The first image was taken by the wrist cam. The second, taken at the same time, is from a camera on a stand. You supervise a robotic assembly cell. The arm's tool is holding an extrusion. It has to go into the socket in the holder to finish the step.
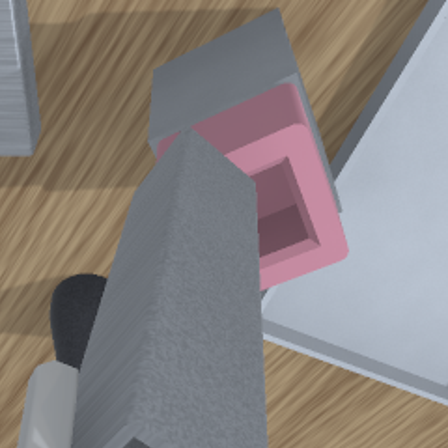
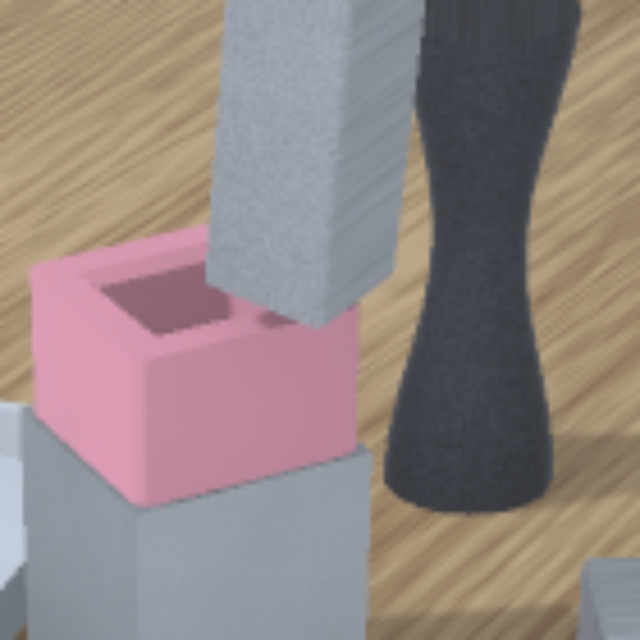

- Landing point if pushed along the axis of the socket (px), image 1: (193, 178)
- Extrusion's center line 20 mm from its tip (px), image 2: (311, 147)
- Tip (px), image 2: (299, 275)
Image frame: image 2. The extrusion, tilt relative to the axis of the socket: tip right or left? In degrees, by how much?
4 degrees left
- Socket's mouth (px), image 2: (192, 285)
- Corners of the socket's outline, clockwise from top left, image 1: (196, 203), (281, 166), (310, 242), (230, 273)
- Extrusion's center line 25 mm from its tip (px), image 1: (187, 237)
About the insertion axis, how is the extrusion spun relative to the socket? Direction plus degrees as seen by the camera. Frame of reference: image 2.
CCW 27°
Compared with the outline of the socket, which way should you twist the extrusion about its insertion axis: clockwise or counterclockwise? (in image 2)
Twist it clockwise.
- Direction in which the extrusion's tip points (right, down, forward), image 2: [-0.01, 0.71, 0.70]
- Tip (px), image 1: (194, 191)
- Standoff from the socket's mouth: 0.58 cm
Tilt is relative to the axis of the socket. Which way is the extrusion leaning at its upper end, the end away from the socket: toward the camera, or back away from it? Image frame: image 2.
Toward the camera
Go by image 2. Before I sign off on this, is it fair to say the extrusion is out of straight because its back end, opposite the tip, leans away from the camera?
No
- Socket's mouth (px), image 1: (254, 223)
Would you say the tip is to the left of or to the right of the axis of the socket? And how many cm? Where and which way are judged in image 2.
1.52 cm right
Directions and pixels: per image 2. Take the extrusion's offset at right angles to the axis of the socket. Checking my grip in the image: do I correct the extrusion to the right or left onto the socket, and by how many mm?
Left, 15.2 mm
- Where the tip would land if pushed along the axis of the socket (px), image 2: (298, 314)
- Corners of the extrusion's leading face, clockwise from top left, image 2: (200, 281), (280, 223), (398, 270), (319, 330)
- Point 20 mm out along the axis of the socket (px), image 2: (192, 153)
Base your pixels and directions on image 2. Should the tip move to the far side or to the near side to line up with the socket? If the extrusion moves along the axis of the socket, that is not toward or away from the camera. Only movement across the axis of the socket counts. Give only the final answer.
Far side
